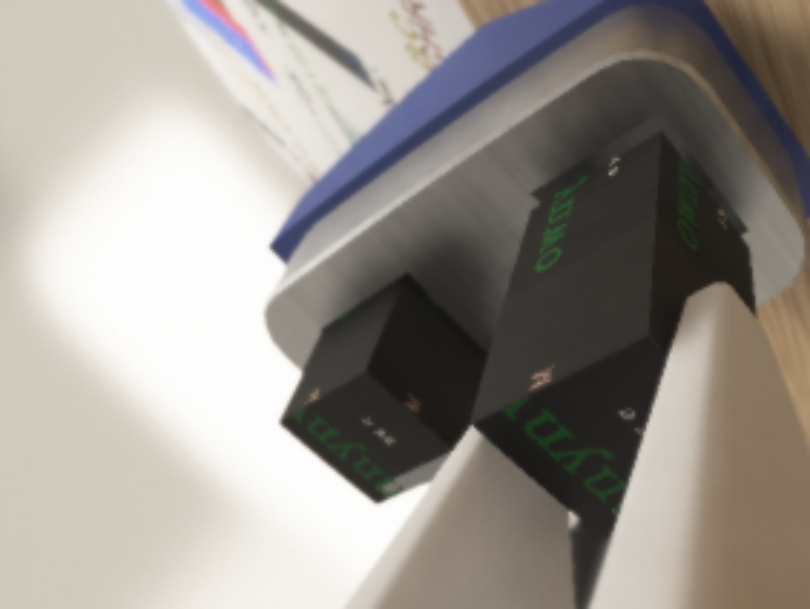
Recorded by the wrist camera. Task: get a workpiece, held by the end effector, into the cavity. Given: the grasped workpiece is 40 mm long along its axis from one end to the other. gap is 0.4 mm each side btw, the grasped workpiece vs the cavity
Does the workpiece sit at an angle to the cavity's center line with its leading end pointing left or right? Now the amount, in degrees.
0°

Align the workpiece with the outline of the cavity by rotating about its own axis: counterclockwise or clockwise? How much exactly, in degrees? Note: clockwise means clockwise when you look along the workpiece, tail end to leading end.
0°

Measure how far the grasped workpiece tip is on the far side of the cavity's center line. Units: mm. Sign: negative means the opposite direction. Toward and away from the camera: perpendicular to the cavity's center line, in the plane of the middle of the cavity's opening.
0
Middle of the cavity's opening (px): [640, 211]
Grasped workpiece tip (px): [641, 228]
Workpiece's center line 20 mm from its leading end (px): [632, 321]
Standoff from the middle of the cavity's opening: 5 mm
